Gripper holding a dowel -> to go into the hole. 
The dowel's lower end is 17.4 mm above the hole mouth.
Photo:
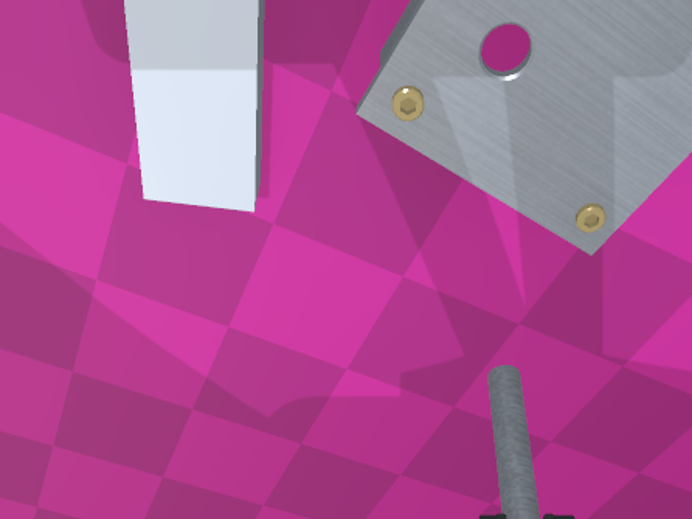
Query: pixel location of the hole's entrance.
(506, 52)
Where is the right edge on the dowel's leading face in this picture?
(519, 372)
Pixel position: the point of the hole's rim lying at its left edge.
(481, 59)
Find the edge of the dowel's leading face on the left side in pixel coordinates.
(487, 378)
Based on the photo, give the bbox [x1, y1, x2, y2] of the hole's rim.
[481, 25, 532, 77]
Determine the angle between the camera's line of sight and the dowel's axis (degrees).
49
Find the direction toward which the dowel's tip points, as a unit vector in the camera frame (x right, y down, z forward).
[0.00, -0.82, 0.58]
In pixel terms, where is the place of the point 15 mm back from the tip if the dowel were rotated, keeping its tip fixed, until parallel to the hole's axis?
(513, 442)
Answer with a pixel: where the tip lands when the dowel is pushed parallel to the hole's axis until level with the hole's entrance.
(493, 310)
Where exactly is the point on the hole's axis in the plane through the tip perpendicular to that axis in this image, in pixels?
(521, 110)
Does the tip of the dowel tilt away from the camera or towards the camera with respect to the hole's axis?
Towards
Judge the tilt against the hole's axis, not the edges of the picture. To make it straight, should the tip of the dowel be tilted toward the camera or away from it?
The tip should be tilted 5° away from the camera.
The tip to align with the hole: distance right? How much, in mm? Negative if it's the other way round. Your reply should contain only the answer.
9.3
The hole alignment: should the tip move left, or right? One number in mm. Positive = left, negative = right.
-9.3
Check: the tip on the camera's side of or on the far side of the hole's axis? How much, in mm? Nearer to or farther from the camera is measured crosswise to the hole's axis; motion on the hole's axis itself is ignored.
43.9 mm to the far side
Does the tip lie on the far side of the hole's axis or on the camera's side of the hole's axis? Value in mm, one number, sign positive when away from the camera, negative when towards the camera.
43.9
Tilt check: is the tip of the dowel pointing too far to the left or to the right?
right
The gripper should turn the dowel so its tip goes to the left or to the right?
So the tip goes to the left.
